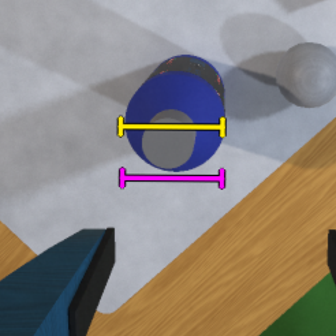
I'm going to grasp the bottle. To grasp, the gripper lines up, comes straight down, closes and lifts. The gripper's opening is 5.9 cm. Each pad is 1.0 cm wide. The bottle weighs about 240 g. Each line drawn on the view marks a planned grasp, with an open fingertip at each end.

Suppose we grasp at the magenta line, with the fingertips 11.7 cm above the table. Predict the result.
The fingers miss it, and close on air.
